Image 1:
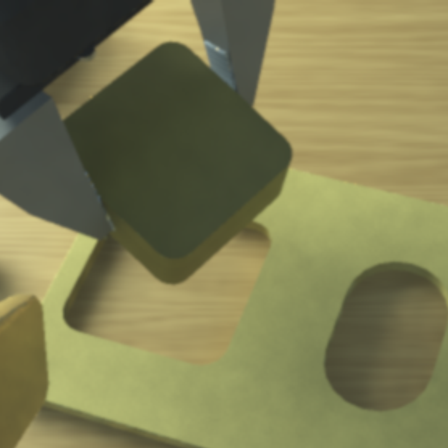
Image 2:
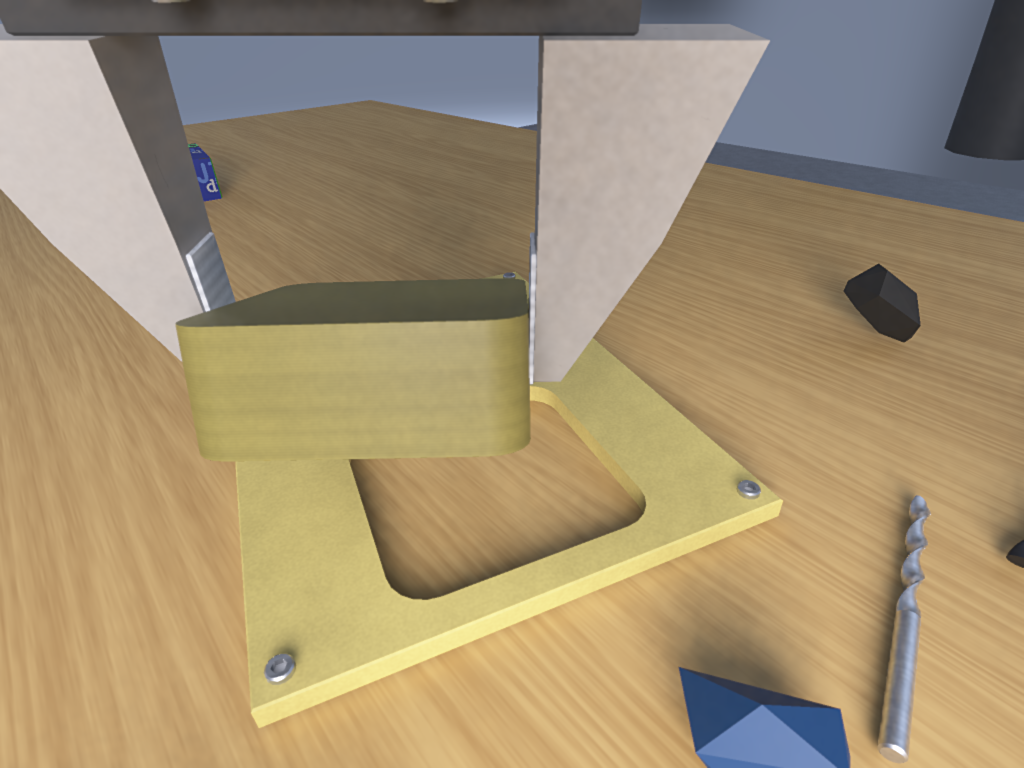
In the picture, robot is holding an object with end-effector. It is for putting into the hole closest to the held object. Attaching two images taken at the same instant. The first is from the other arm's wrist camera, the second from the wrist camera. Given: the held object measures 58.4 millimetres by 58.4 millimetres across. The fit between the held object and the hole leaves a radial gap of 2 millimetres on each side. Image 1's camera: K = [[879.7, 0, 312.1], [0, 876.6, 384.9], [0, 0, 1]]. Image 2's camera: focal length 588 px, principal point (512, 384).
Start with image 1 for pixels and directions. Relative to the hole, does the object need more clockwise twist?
No.
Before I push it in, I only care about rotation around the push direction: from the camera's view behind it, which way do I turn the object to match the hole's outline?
Counterclockwise
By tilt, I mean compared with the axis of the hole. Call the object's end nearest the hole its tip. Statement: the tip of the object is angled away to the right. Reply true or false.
false
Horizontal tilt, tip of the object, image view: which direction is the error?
Left
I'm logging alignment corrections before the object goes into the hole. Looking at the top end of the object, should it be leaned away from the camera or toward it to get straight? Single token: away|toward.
away
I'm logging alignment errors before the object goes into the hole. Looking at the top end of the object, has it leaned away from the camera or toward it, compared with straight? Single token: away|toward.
toward
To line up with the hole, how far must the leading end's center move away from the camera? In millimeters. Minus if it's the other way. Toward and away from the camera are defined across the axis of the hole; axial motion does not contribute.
-18
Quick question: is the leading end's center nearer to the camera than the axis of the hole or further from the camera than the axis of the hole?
Further
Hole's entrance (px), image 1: (168, 274)
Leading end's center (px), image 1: (171, 179)
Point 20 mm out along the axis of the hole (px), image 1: (157, 242)
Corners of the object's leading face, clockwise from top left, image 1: (46, 173), (171, 73), (291, 185), (171, 293)
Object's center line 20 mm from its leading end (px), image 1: (173, 150)
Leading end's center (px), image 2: (392, 403)
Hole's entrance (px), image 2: (486, 470)
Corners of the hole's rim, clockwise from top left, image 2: (340, 434), (542, 380), (662, 513), (396, 613)
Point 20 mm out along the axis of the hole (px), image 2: (481, 406)
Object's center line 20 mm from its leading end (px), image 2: (384, 310)
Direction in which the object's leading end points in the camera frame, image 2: [0.02, 0.96, 0.28]
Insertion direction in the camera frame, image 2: [0.03, 0.83, 0.55]
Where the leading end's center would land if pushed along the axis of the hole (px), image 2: (408, 499)
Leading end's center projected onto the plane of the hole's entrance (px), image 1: (185, 228)
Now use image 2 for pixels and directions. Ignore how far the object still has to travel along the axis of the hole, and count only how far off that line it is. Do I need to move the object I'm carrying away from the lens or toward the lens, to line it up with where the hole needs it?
I need to move it away from the lens.
